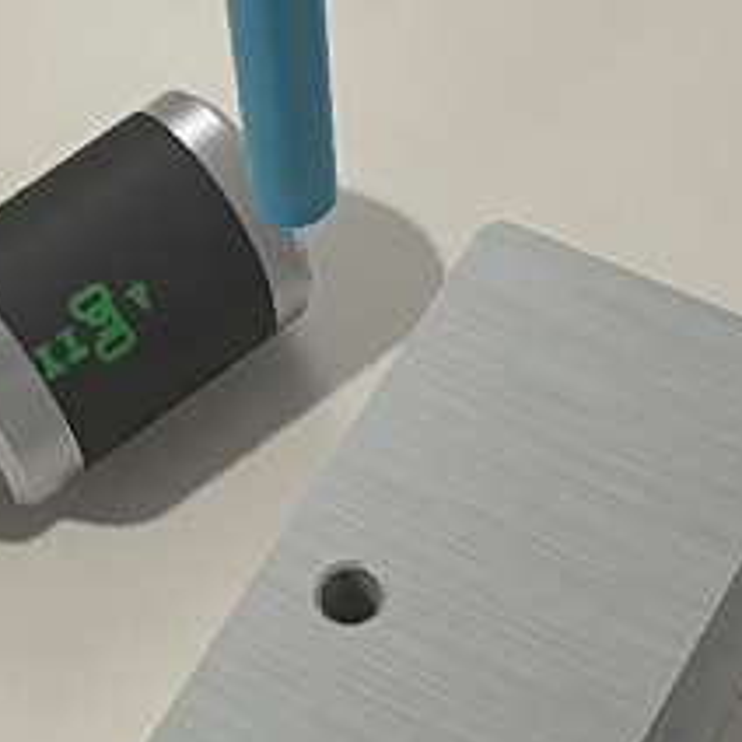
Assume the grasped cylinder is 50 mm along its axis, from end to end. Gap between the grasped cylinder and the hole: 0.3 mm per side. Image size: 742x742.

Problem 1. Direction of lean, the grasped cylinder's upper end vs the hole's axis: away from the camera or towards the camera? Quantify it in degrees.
Away, 2.9 degrees
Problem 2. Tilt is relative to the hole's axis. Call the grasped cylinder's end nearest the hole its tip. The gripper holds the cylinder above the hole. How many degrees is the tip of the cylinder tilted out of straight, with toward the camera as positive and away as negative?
+2.9°
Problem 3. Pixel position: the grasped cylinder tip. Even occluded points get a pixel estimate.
[294, 194]
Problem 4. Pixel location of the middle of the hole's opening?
[350, 593]
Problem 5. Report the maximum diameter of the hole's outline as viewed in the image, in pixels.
63 px
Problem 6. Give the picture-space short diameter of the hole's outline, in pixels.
56 px
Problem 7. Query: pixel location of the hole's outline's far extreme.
[347, 565]
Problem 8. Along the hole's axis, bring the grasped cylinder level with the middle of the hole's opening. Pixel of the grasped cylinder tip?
[341, 595]
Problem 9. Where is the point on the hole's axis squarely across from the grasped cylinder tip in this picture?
[308, 190]
